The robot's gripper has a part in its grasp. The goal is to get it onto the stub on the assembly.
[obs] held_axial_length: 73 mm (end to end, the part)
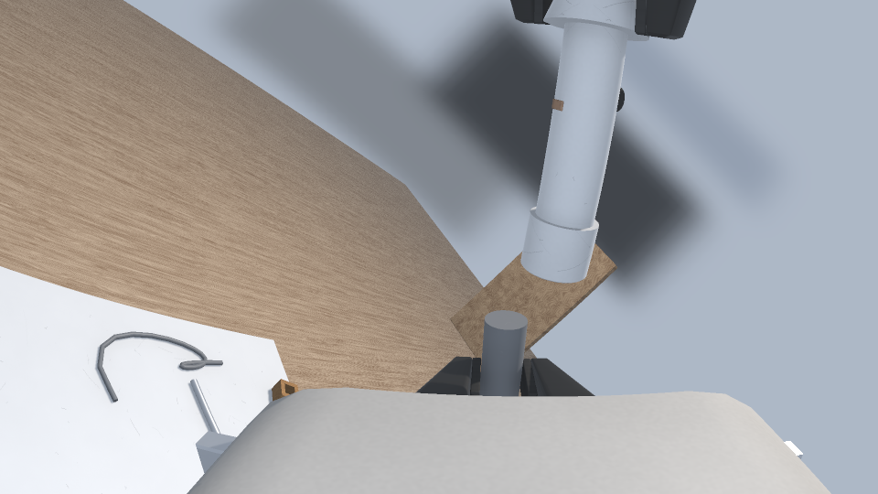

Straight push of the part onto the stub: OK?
No. Swing the part's rear end 6.1° left and 4.4° to the far side, pivoting on its leading end. Move the part 10.8 mm left and 2.3 mm to the far side. Then guide it straight on.
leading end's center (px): (553, 267)
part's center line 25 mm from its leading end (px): (574, 168)
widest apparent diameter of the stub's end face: 43 px
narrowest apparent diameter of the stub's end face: 19 px
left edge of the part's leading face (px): (520, 261)
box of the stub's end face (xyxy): [484, 310, 527, 329]
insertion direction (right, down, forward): [-0.02, 0.95, 0.30]
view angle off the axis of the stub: 63.4°
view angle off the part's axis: 66.8°
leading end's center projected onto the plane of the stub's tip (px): (546, 327)
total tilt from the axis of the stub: 7.5°
